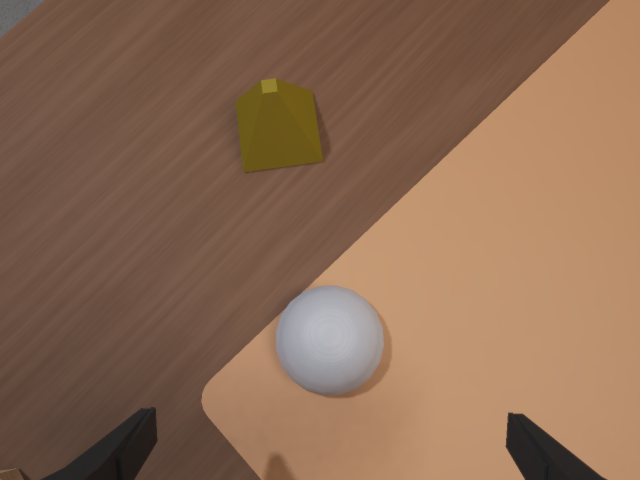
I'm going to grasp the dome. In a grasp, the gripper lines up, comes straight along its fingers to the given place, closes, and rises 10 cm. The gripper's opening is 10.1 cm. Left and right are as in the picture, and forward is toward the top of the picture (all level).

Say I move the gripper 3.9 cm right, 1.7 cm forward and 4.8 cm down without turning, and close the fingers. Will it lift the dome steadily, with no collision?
No.

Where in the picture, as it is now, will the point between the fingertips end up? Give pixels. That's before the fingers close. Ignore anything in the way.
[431, 370]

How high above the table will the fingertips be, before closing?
0.8 cm

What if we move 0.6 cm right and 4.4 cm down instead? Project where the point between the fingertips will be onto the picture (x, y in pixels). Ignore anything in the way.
[347, 416]
